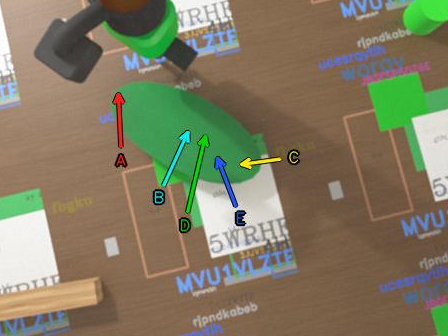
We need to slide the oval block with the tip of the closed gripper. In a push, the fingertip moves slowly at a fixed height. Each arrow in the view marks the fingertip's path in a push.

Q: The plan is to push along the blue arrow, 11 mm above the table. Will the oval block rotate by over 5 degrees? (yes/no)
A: yes
